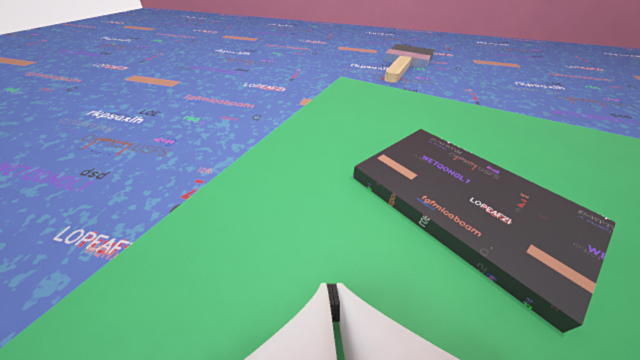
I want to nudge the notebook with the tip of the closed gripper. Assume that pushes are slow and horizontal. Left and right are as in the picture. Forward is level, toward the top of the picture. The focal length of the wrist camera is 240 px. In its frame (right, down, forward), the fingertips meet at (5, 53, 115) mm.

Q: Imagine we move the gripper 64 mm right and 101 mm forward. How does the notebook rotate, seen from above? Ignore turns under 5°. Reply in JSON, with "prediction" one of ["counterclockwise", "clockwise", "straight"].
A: {"prediction": "clockwise"}

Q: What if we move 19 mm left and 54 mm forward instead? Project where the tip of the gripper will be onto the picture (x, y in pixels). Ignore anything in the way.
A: (298, 204)
